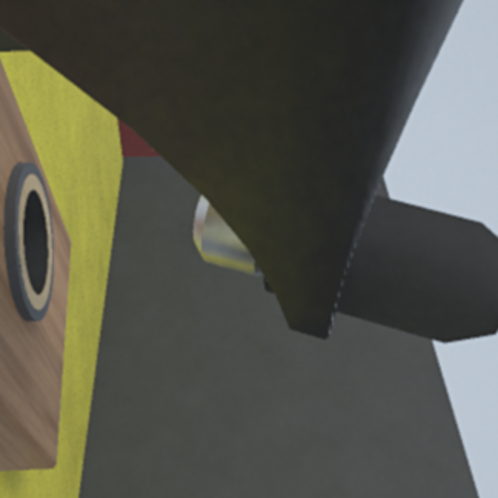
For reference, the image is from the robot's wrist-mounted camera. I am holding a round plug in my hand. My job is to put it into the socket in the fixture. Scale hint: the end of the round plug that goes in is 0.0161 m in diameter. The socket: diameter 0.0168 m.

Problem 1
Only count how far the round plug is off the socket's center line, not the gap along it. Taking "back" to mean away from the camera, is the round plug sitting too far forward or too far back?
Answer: too far back

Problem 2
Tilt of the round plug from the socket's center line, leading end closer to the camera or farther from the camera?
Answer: Farther

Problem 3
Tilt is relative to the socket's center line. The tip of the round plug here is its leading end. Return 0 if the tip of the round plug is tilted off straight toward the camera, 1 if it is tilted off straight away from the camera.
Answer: 1

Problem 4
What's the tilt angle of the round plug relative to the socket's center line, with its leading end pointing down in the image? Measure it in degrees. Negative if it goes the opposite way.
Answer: -16

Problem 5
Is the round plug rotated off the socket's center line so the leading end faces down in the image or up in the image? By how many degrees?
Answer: 16° up

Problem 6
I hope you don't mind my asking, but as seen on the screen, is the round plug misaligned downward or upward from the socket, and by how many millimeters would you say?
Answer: Upward, 4.3 mm

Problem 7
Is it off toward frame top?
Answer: Yes
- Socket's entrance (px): [36, 242]
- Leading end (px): [206, 212]
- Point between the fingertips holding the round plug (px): [335, 257]
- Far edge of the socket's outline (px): [48, 241]
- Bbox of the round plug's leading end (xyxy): [193, 180, 218, 244]
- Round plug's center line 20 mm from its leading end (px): [318, 243]
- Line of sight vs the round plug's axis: 74°
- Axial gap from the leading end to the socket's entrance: 27.0 mm
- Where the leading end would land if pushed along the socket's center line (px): [45, 216]
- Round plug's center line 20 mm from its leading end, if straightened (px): [322, 209]
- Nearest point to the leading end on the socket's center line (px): [205, 238]
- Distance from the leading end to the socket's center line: 8.7 mm
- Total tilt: 23°
